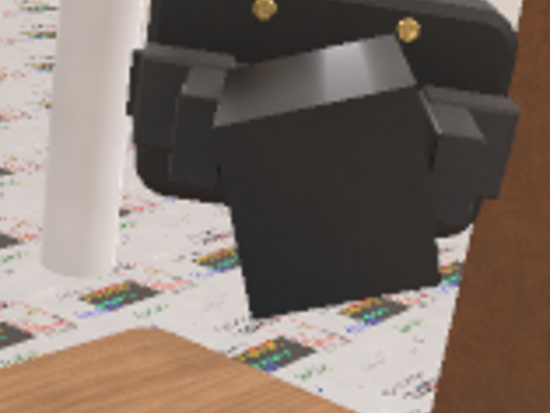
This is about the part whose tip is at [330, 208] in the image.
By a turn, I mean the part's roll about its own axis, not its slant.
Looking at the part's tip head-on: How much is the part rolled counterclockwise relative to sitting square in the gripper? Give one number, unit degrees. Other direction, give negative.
20
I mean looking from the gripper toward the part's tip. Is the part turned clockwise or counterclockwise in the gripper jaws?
Clockwise
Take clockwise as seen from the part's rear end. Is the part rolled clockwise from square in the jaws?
Yes
